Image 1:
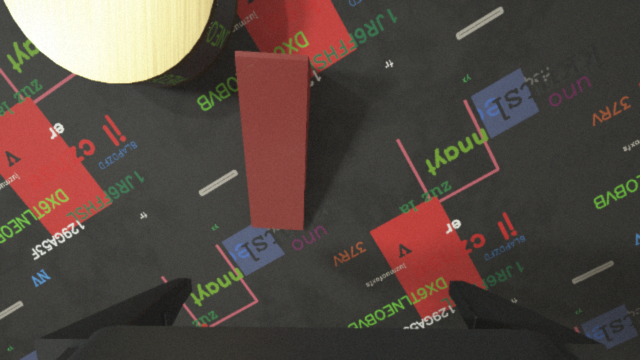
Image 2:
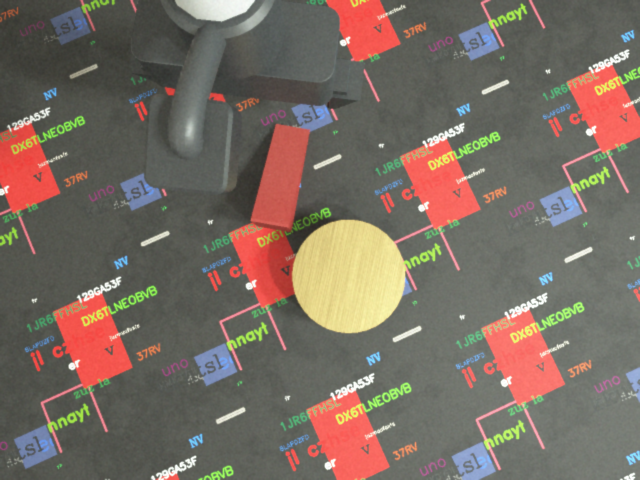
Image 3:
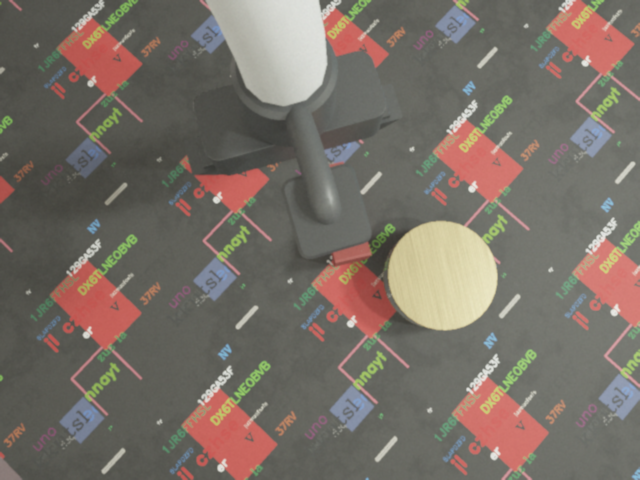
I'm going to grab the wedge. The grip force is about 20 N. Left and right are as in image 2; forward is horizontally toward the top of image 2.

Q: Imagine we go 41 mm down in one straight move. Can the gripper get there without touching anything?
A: Yes.
